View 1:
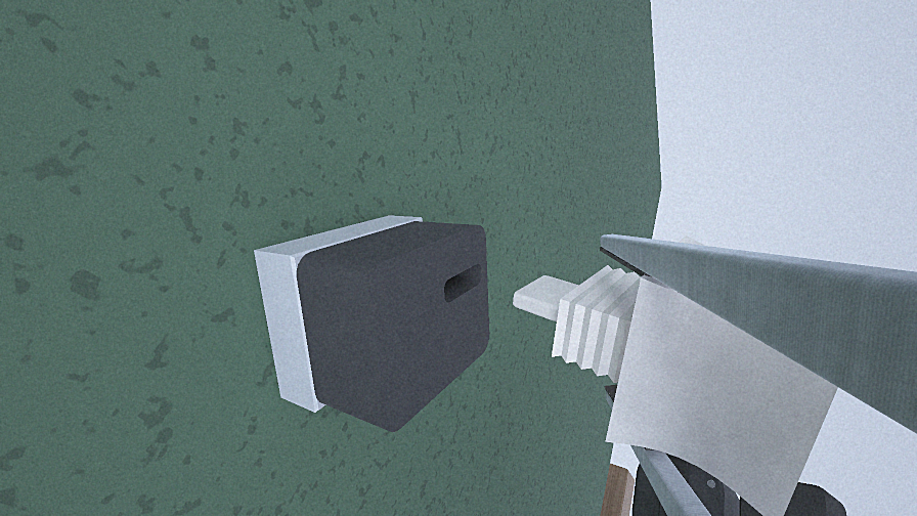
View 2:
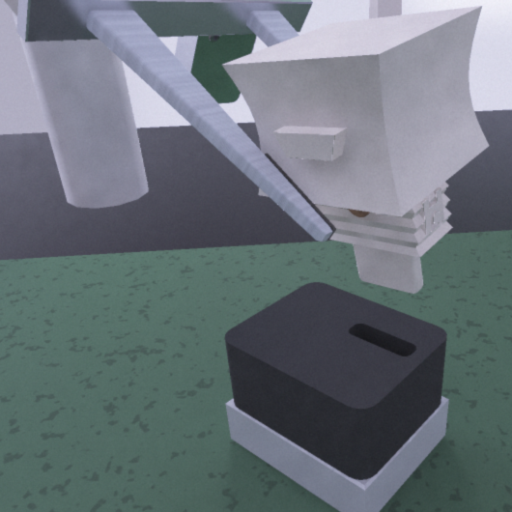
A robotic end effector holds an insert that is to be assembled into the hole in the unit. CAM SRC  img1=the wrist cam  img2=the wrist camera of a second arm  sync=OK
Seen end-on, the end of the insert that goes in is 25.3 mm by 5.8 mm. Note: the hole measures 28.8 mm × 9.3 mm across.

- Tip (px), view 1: (529, 289)
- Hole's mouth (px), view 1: (464, 282)
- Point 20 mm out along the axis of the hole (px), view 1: (509, 288)
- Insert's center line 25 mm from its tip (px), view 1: (593, 310)
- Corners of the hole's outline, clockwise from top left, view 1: (443, 281), (480, 261), (481, 282), (445, 305)
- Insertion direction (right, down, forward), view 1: [-0.84, -0.09, 0.53]
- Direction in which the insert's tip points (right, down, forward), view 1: [-0.78, -0.24, 0.58]
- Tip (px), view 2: (390, 283)
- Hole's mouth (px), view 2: (381, 339)
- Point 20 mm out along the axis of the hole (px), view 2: (382, 294)
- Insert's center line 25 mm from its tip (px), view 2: (380, 221)
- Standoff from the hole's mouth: 26.6 mm
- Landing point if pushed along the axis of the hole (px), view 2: (388, 343)
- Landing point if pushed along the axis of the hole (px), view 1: (469, 280)
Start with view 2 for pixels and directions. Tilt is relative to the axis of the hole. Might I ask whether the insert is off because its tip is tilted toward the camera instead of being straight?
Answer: No
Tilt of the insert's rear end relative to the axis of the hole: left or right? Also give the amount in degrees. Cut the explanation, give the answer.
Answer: Left, 9 degrees
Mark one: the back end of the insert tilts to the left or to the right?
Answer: left
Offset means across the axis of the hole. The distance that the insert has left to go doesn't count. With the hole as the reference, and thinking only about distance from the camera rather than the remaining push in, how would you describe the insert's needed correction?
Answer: Further from the camera
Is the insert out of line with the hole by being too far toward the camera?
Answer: Yes
